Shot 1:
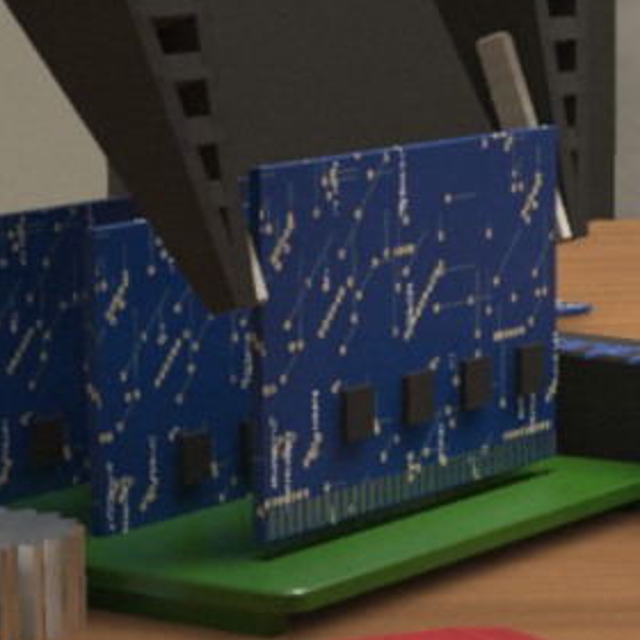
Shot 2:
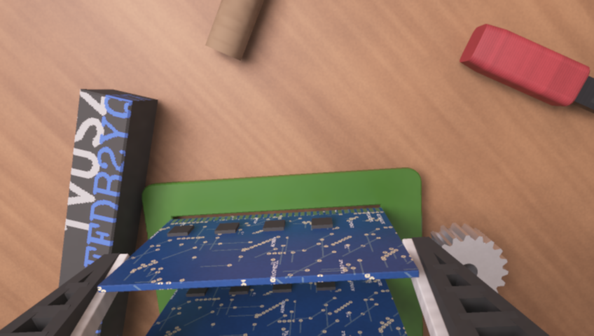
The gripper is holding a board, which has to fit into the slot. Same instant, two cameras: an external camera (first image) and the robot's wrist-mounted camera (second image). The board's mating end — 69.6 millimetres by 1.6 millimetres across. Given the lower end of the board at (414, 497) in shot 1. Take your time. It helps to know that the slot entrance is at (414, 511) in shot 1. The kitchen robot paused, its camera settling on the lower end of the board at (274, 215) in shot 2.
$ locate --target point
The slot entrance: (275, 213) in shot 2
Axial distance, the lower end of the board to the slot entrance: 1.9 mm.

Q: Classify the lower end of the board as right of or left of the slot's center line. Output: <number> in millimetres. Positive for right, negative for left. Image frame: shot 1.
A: 0
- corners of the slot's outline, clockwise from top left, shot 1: (256, 557), (540, 469), (554, 470), (270, 559)
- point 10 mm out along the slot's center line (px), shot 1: (413, 434)
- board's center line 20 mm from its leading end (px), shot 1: (413, 342)
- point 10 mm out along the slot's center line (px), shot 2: (272, 224)
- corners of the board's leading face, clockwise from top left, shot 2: (174, 219), (377, 207), (377, 212), (175, 223)
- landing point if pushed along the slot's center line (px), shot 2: (275, 213)
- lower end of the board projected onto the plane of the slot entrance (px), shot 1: (414, 511)

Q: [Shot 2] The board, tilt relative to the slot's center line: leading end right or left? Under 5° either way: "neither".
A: neither
